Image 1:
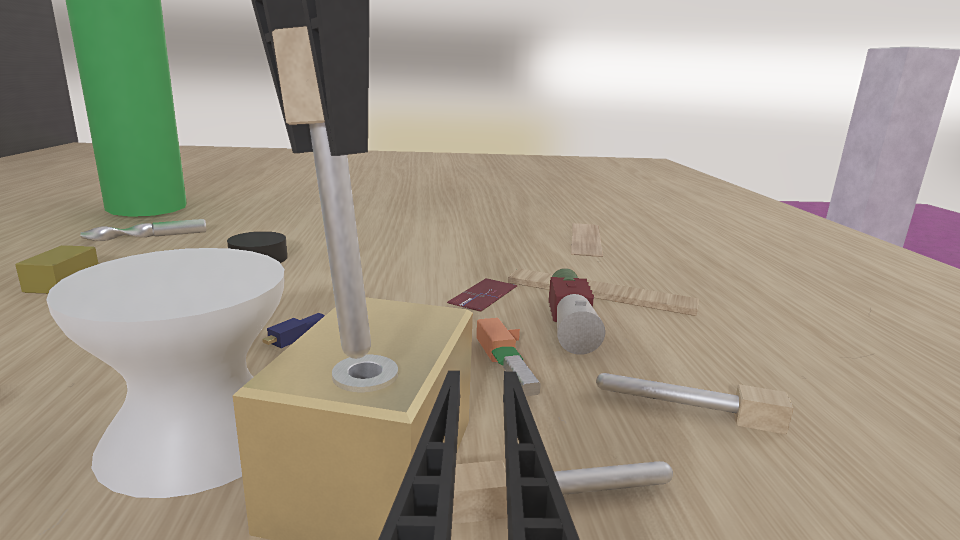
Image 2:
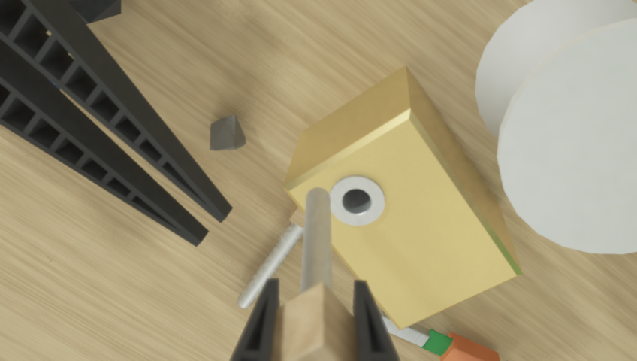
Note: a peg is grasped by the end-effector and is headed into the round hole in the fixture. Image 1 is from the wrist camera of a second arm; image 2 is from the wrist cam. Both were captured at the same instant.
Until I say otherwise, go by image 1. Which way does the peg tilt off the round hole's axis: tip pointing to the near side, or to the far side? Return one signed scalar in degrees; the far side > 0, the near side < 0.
-3.6

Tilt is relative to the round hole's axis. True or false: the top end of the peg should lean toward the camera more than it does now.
True

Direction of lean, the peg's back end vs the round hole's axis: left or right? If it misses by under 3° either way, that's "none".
Left

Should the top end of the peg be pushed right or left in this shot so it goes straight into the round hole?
Right.

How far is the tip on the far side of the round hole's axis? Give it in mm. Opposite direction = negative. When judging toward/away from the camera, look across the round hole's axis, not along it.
-14.2

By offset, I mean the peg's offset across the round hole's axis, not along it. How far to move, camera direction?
14.2 mm away from the camera.
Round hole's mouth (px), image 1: (365, 369)
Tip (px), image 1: (358, 357)
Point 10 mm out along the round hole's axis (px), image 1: (364, 337)
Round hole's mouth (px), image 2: (356, 201)
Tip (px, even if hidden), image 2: (318, 194)
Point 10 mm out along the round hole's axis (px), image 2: (355, 217)
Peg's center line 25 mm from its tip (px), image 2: (317, 235)
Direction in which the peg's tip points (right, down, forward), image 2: [0.01, -0.41, 0.91]
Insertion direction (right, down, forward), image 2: [0.11, -0.45, 0.88]
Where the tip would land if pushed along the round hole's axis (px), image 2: (321, 176)
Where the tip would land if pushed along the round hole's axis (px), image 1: (359, 397)
